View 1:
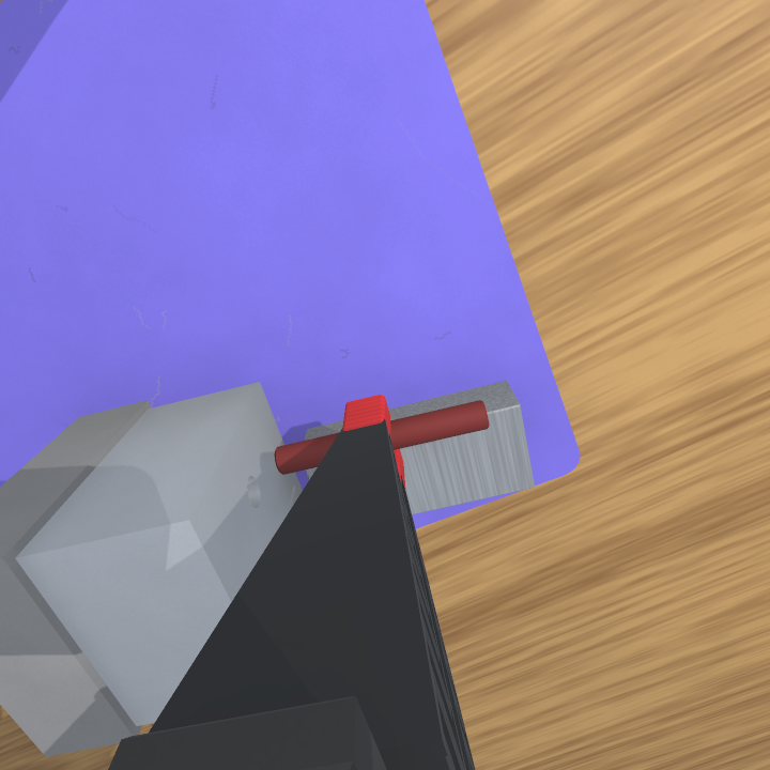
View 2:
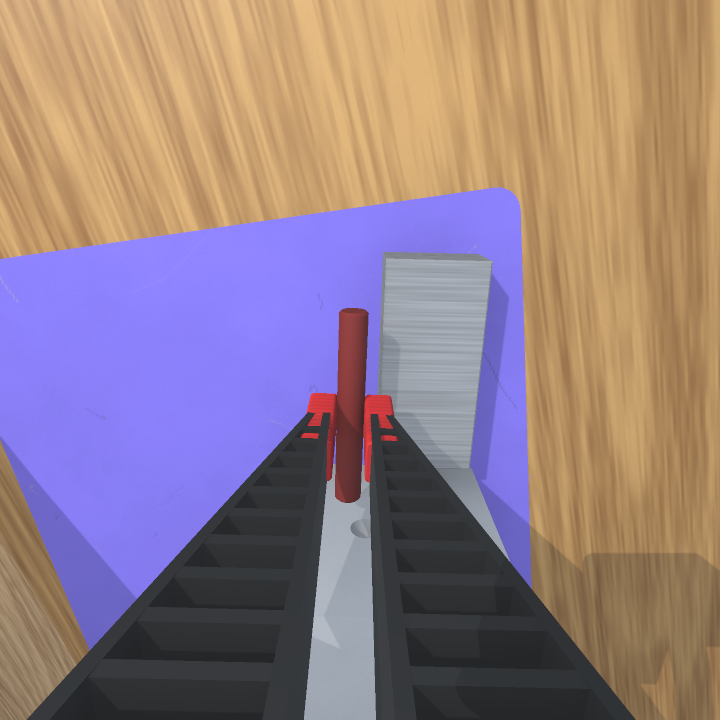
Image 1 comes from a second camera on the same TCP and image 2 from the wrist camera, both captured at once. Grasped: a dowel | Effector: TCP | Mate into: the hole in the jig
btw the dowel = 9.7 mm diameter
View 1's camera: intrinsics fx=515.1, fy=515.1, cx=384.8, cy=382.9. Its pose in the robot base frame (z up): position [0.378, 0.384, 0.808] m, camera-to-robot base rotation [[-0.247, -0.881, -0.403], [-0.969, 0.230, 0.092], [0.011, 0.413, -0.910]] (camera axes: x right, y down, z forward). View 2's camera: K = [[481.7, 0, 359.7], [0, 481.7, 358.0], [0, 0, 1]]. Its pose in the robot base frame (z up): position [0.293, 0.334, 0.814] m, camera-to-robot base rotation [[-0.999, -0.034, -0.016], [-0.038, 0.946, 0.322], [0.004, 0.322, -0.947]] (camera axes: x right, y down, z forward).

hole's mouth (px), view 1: (254, 491)
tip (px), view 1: (279, 460)
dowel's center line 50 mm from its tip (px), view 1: (423, 428)
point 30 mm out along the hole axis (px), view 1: (339, 472)
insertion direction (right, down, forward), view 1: [-0.97, 0.23, 0.09]
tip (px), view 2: (347, 496)
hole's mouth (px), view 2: (365, 528)
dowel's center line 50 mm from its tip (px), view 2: (351, 371)
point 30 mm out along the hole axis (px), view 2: (368, 457)
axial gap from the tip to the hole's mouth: 10.5 mm
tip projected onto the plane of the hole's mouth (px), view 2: (346, 519)
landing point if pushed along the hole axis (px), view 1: (250, 467)
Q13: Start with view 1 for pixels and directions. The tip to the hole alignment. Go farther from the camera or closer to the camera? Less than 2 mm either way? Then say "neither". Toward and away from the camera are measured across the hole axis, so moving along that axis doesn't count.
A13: neither
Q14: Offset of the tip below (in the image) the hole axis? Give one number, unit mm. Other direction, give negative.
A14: -8.3
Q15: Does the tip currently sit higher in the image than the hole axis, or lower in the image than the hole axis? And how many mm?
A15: higher, 8.3 mm
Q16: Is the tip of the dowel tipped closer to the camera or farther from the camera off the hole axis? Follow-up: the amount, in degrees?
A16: 0°
